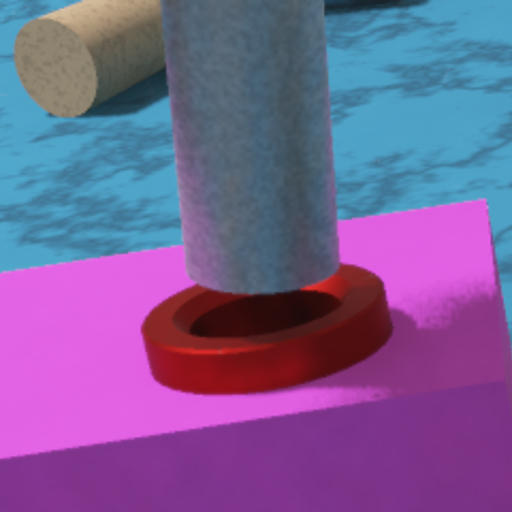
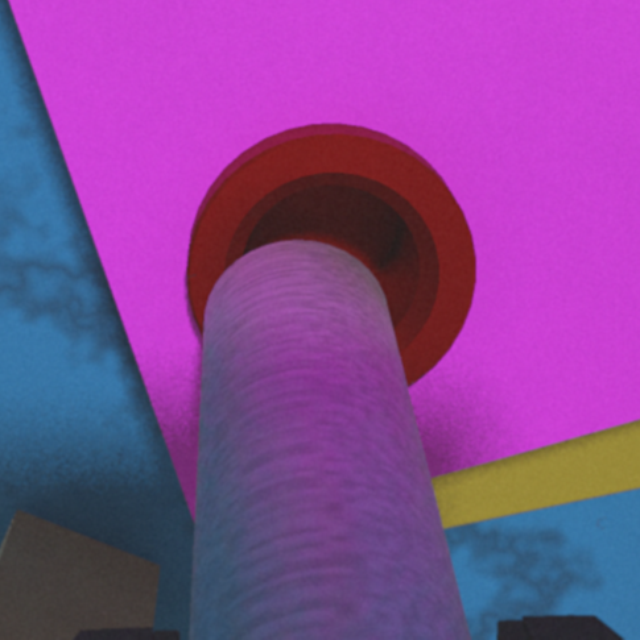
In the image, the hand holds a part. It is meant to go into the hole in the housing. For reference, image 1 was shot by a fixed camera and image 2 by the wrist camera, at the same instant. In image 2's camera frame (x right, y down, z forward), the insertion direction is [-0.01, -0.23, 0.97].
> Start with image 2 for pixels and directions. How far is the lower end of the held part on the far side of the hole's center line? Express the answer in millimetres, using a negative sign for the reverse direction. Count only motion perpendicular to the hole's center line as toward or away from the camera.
2.1
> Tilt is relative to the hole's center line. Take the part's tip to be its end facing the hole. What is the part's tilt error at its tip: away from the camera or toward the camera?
The tip is off by 7.6° toward the camera.
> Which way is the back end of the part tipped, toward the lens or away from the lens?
Away from the lens
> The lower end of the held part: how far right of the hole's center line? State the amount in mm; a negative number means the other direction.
-4.3
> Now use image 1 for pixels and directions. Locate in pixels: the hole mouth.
(262, 303)
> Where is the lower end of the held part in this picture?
(263, 266)
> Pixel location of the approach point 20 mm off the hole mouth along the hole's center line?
(228, 144)
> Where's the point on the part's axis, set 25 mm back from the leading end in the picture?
(246, 58)
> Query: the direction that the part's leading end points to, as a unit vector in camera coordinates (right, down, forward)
[-0.01, 0.87, 0.49]
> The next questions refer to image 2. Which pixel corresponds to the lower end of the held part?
(296, 324)
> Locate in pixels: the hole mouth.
(331, 276)
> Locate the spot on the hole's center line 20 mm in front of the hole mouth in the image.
(348, 350)
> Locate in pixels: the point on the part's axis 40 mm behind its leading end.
(325, 609)
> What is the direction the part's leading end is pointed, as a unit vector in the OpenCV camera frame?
[-0.02, -0.36, 0.93]
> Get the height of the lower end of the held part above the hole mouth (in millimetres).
6.2 mm
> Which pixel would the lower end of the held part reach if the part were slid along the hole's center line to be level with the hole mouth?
(293, 302)
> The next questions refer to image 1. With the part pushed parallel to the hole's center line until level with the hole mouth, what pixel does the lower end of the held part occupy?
(273, 314)
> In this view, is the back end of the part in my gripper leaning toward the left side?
No
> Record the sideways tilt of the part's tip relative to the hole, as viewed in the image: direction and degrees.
Left, 7.2°
